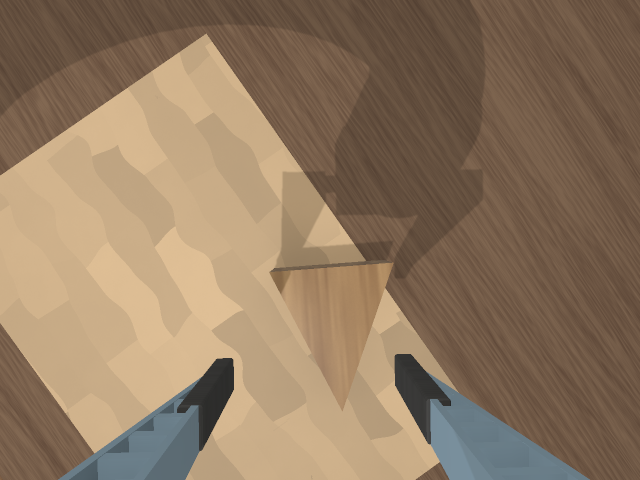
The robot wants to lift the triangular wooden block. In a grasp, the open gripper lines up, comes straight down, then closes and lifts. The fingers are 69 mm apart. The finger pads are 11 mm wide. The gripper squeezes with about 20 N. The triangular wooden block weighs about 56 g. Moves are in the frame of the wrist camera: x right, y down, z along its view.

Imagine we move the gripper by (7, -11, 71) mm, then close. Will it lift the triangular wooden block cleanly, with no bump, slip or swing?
Yes
